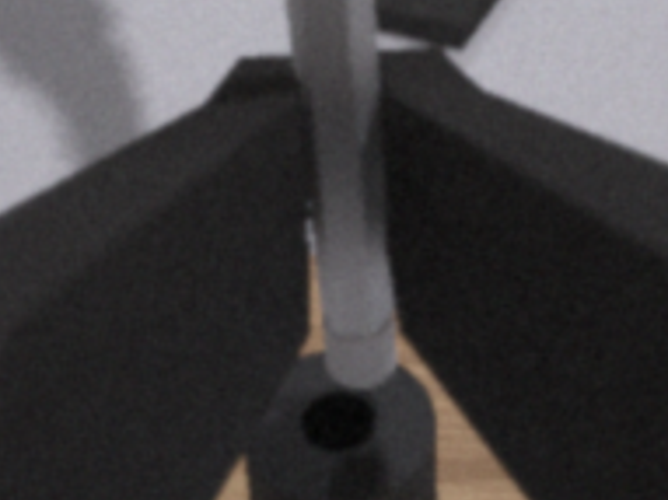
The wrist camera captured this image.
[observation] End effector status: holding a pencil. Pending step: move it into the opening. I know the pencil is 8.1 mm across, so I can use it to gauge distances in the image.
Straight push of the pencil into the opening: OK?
Not yet. Swing the pencil's tail end 6° away from the viewer, pivoting on its bottom. Shift the pencil 3.1 mm to the left and 2.3 mm toward the viewer. Then slide it straight in.
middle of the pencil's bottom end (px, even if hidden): [361, 364]
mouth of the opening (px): [338, 421]
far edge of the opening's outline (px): [336, 392]
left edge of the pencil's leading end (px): [335, 366]
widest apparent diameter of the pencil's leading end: 53 px
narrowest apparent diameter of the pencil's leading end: 43 px
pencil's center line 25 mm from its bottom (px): [348, 217]
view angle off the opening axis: 41°
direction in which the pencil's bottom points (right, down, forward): [0.07, 0.76, 0.65]
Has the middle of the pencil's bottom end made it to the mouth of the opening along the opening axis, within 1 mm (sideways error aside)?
no
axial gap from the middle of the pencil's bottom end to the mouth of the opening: 6.9 mm
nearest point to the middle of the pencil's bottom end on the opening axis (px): [335, 380]
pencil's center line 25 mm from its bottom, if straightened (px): [352, 198]
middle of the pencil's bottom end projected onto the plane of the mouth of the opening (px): [364, 404]
